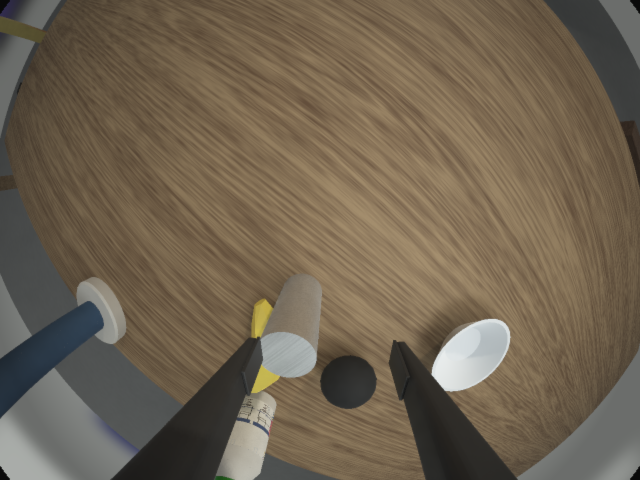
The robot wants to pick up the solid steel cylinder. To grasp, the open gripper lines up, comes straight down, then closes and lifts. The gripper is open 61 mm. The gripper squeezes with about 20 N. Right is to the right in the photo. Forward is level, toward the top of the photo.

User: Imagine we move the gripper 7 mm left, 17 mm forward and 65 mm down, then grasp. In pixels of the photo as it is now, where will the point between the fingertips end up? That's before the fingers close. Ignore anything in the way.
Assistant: [317, 270]

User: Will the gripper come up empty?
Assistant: Yes.

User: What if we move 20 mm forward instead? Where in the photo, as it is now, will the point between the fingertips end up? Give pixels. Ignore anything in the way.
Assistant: [326, 315]

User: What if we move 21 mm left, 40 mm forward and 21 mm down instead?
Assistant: [284, 257]

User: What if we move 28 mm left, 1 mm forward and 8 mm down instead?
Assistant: [269, 338]
